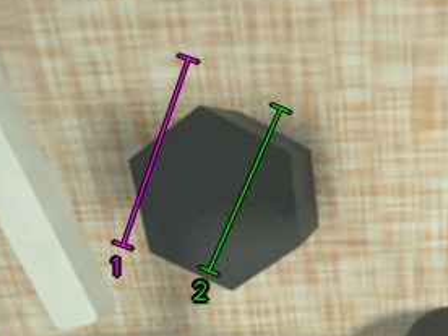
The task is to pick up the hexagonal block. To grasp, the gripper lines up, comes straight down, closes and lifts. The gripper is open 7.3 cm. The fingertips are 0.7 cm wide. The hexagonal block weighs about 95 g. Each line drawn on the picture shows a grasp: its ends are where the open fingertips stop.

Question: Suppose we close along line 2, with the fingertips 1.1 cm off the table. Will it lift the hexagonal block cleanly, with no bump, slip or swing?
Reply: Yes.
